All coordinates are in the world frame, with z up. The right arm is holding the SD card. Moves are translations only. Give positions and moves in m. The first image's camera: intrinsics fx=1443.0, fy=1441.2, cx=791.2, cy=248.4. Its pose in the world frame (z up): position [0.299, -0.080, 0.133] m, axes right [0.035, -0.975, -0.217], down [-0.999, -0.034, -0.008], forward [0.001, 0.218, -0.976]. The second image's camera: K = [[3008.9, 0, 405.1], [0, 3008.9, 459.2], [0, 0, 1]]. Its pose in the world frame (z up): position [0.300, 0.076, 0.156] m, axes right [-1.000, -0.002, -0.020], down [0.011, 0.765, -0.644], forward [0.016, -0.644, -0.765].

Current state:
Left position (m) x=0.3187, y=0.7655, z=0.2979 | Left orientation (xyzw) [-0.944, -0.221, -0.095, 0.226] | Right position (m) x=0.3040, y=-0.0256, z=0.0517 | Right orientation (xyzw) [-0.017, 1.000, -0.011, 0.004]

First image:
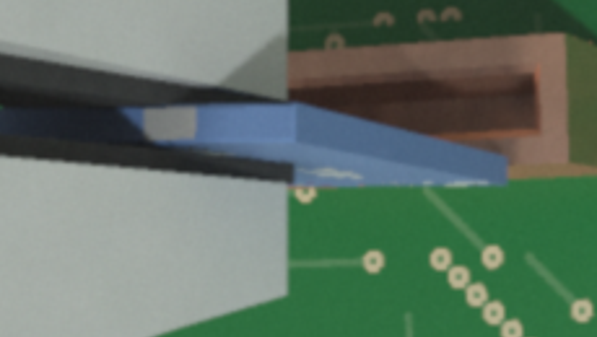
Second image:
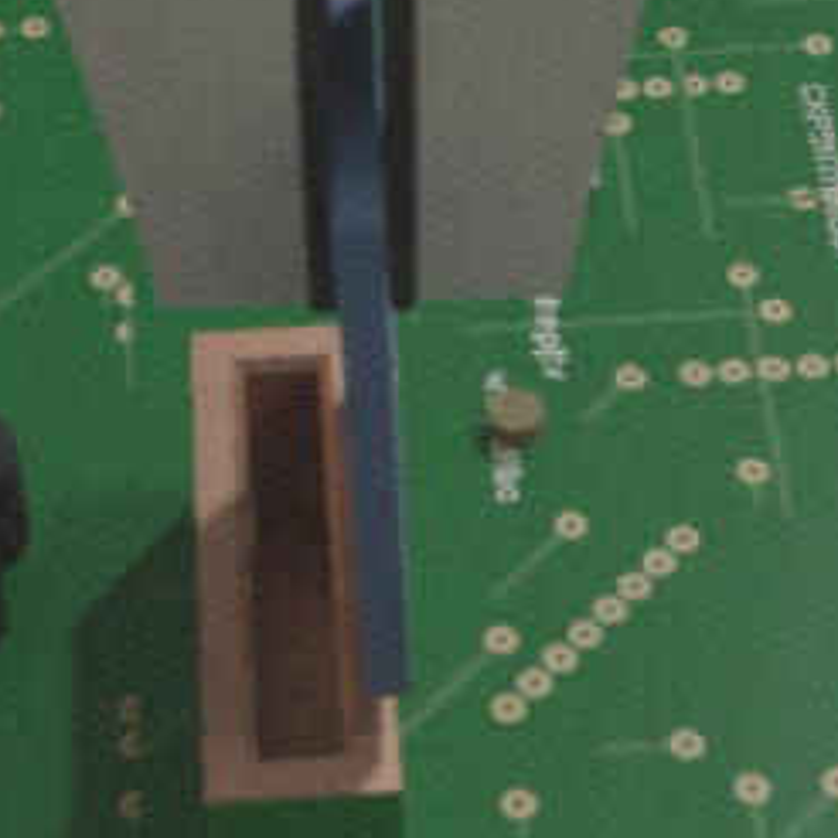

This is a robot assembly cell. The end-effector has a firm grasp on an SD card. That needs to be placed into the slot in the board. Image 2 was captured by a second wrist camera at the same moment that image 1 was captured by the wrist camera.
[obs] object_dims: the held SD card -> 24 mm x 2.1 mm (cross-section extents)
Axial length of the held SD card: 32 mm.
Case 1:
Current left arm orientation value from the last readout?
[-0.944, -0.221, -0.095, 0.226]
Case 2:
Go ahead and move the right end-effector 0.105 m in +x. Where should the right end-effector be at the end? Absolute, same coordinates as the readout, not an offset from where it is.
x=0.4090, y=-0.0256, z=0.0517
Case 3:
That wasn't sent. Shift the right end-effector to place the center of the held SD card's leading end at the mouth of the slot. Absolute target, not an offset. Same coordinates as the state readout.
x=0.3091, y=-0.0256, z=0.0496
